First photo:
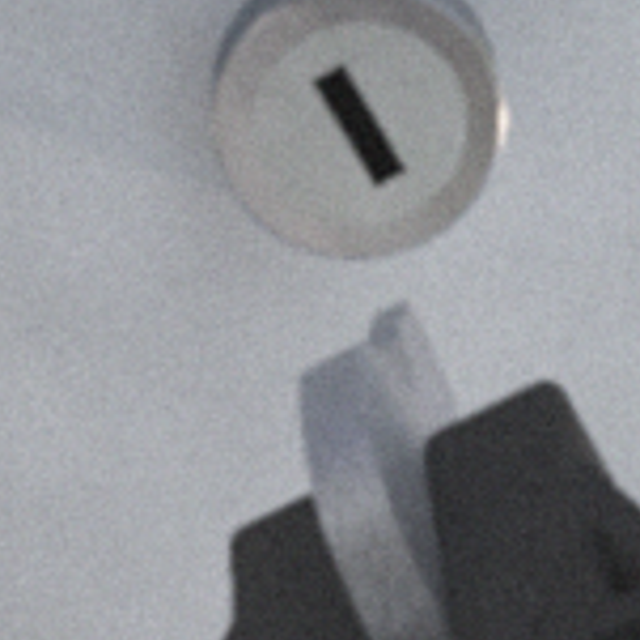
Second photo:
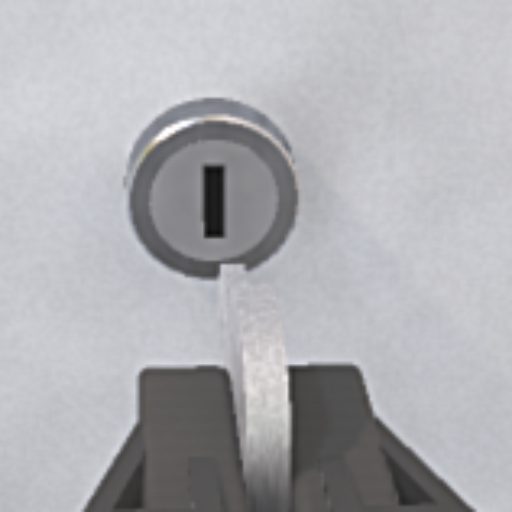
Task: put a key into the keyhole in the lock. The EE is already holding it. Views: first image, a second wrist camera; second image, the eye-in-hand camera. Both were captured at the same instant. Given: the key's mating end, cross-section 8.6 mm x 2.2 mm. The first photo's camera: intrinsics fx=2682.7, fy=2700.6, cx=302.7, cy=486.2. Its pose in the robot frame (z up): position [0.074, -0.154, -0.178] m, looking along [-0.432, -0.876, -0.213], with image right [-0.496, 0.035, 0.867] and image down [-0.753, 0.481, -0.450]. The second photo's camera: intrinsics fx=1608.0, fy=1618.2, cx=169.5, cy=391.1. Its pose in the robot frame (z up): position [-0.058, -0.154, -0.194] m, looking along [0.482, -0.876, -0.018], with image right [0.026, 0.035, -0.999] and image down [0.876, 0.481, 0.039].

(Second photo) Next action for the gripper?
Move the key 2 mm further from the camera. Then guide it straight in.

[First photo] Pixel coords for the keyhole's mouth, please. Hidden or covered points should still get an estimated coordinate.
(359, 126)

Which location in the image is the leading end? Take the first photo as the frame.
(400, 324)

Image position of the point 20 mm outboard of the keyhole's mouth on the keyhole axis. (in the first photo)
(376, 245)

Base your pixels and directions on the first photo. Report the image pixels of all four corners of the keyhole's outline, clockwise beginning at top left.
(310, 80), (343, 62), (407, 170), (375, 188)

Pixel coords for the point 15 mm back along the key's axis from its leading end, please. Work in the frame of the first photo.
(421, 447)

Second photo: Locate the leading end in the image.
(229, 292)

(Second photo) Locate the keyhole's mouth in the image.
(213, 201)

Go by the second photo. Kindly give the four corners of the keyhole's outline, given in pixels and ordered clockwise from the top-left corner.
(202, 164), (224, 163), (225, 237), (203, 238)

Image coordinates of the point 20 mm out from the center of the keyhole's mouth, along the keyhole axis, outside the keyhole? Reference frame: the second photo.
(225, 275)

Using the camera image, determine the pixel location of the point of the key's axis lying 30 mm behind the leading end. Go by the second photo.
(253, 444)

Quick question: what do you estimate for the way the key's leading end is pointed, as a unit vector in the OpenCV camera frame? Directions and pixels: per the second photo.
[-0.03, -0.47, 0.88]

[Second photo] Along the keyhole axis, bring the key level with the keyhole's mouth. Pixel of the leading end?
(213, 186)

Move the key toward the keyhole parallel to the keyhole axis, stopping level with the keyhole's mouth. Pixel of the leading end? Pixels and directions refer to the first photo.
(373, 147)
